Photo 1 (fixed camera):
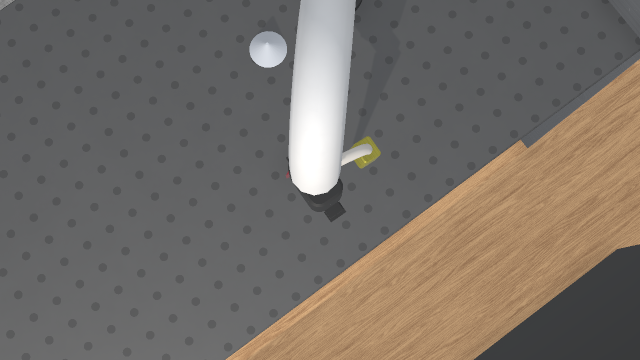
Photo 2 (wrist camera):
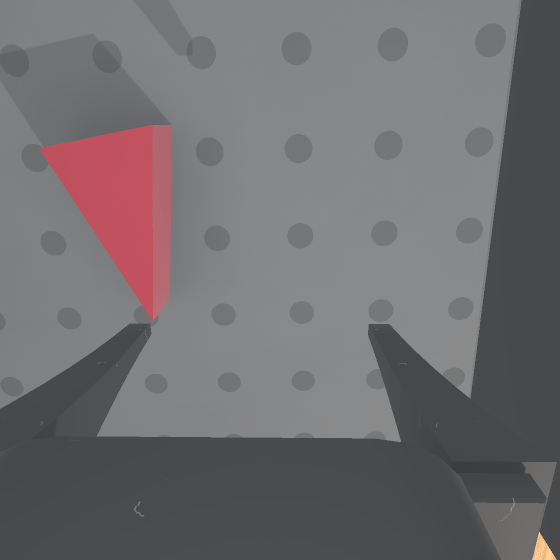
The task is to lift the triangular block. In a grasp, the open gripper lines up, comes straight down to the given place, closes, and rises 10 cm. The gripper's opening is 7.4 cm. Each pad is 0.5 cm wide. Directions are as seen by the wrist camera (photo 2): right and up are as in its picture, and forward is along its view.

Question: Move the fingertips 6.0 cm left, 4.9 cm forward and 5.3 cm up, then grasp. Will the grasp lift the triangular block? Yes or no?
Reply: Yes
